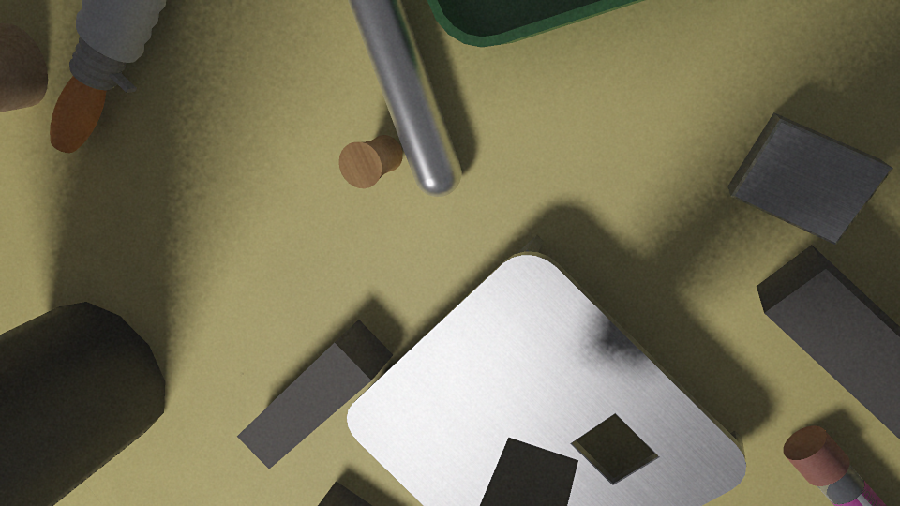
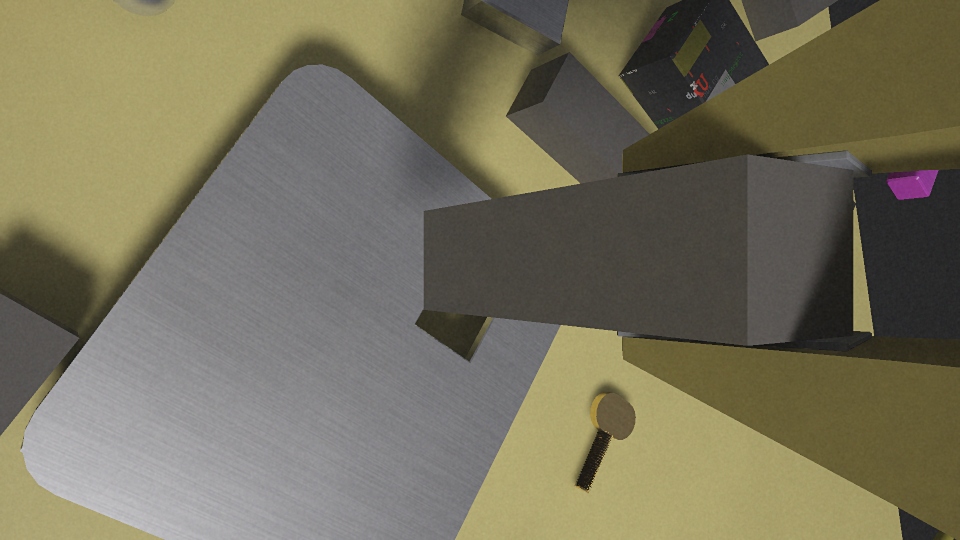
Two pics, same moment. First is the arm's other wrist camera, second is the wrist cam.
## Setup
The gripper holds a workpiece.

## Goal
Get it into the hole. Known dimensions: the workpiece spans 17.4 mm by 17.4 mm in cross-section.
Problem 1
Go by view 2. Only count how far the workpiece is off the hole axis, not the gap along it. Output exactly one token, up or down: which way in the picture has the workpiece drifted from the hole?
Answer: up
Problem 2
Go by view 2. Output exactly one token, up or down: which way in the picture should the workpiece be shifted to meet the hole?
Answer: down
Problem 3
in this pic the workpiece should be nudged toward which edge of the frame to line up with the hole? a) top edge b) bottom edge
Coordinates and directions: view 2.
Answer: b
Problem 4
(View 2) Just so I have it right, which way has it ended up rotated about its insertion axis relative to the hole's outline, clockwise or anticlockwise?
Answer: Anticlockwise
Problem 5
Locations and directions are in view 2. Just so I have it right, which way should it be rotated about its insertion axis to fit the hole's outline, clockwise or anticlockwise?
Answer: Clockwise
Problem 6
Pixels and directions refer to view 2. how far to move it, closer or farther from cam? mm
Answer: farther, 18.8 mm
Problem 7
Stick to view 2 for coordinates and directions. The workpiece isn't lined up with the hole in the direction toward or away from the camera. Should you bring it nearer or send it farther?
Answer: Farther
